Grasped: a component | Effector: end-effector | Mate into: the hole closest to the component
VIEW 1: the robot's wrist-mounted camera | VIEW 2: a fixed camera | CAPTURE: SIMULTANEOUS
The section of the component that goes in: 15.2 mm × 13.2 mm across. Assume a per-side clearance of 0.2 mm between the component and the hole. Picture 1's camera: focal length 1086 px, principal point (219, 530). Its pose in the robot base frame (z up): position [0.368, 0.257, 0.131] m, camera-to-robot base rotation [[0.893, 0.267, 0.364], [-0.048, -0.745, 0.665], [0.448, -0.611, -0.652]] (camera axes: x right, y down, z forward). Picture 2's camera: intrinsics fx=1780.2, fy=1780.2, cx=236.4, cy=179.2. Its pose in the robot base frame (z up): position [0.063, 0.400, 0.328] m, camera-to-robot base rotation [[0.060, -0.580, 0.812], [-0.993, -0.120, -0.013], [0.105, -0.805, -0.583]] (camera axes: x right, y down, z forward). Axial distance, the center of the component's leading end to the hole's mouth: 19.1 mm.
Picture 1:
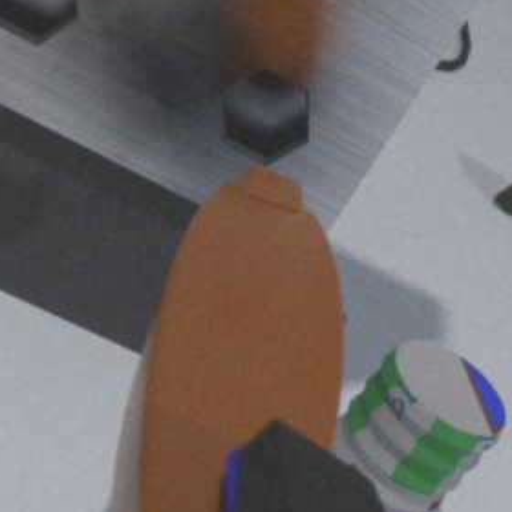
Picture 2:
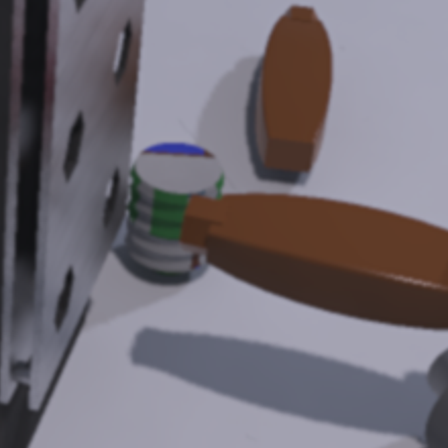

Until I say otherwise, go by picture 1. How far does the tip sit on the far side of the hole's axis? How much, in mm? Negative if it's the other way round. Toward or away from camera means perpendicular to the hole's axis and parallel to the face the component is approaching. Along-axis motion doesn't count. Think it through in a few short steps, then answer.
Picture 1: tip at (261, 208), hole at (264, 118)
Picture 2: tip at (186, 221), hole at (111, 198)
Let g be the gap along the axis, d the offset away from picture 1's camera, and s the offset to the right in picture 1
s ≈ 1.5 mm
In picture 1 it looks 13.0 mm out along the axis: 0.4 g + 0.92 d - 0.01 s = 13.0
In picture 2 it looks 19.8 mm out along the axis: 0.98 g + 0.15 d + 0.09 s = 19.8
Solving: g = 19.2 mm, d = 5.8 mm
Answer: 5.8

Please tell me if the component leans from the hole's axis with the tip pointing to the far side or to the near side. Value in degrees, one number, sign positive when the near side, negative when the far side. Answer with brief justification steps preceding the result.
If it were straight, the component would be seen about 28° from end-on
It's seen about 27° from end-on
Its tail end leans 28 - 27 = 1° to the near side, so its tip points to the far side
Answer: -1

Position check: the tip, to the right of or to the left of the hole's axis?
Right

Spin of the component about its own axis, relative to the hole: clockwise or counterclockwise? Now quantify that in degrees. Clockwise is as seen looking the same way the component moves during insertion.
Counterclockwise, 9 deg
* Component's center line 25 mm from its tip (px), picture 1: (247, 294)
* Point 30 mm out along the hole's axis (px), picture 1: (252, 206)
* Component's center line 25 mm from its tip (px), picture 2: (282, 243)
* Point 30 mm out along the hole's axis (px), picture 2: (227, 223)
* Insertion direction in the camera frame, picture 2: [-0.97, -0.21, 0.11]
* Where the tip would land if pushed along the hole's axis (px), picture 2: (113, 206)
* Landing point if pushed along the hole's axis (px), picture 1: (268, 153)

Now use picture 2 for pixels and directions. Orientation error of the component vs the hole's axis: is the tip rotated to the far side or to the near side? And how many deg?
Far side, 1 deg

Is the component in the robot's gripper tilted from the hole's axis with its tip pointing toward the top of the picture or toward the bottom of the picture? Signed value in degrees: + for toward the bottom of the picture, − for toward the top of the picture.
-1

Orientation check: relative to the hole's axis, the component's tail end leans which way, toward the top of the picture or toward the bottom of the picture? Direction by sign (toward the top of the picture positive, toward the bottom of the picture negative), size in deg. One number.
-1
